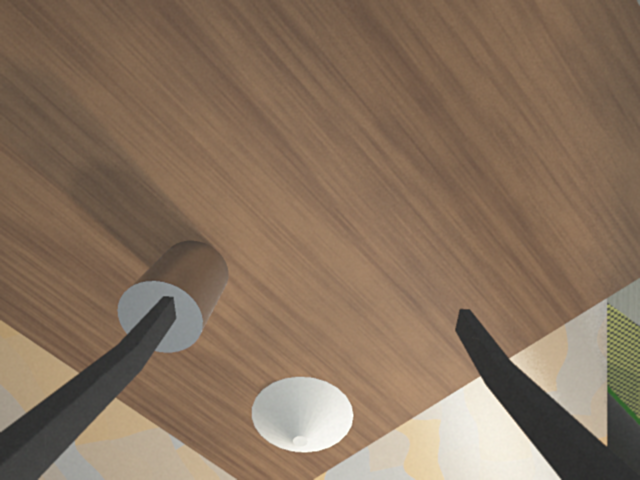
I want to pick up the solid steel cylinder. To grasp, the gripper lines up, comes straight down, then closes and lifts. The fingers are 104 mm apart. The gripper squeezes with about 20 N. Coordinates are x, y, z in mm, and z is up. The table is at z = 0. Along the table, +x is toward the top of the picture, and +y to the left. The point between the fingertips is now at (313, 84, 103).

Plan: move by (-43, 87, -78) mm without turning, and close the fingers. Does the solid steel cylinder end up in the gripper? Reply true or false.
true

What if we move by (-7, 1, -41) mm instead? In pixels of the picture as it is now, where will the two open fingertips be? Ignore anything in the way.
(208, 272) and (424, 282)

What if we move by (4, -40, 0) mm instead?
(281, 300) and (567, 312)

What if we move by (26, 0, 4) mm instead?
(157, 246) and (473, 260)

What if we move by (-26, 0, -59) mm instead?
(224, 288) and (413, 296)
